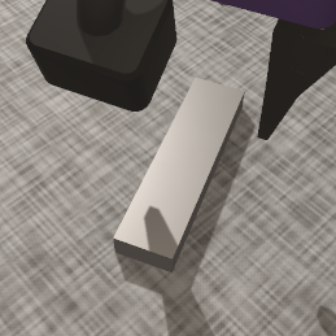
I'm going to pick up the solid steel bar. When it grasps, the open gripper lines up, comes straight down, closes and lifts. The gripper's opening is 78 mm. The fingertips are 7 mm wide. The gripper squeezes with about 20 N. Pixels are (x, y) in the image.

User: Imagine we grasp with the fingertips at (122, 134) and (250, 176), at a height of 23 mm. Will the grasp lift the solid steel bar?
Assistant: No
